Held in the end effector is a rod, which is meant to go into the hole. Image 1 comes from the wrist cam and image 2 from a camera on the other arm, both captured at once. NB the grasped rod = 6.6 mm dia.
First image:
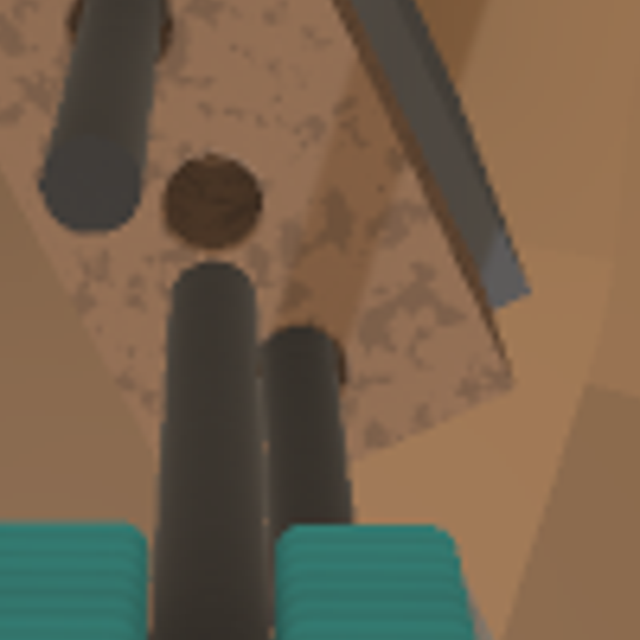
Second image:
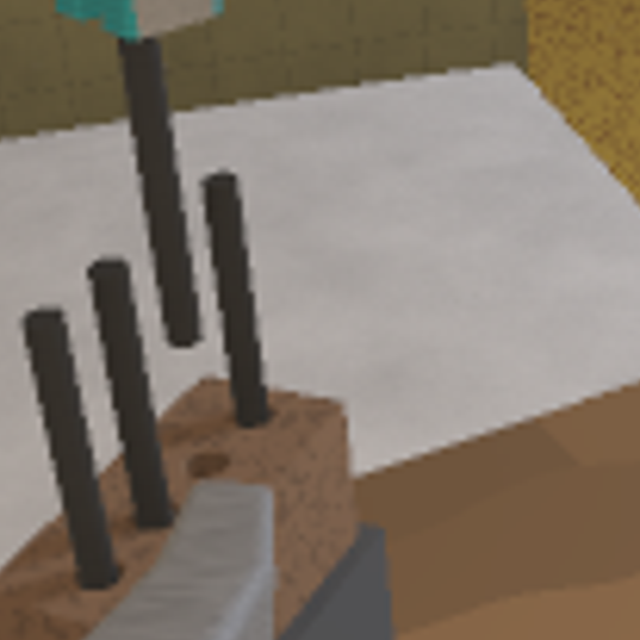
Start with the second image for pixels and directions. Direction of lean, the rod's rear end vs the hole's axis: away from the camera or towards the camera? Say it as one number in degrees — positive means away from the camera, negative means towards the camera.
0.1
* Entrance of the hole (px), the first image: (212, 203)
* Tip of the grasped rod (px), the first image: (213, 301)
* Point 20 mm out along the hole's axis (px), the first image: (211, 277)
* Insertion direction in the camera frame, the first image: [-0.05, -0.35, 0.93]
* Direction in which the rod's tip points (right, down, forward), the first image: [-0.05, -0.35, 0.93]
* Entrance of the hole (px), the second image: (205, 463)
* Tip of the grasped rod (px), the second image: (184, 338)
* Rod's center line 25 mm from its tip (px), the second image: (163, 205)
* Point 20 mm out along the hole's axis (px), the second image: (189, 367)
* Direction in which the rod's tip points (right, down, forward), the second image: [0.10, 0.89, 0.45]
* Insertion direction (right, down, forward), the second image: [0.10, 0.89, 0.45]
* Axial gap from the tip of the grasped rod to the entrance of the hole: 26 mm
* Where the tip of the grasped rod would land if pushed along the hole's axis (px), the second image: (204, 462)
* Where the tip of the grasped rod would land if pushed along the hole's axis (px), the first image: (214, 204)
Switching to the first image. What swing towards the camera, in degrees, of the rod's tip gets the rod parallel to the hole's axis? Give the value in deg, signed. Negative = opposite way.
0.0
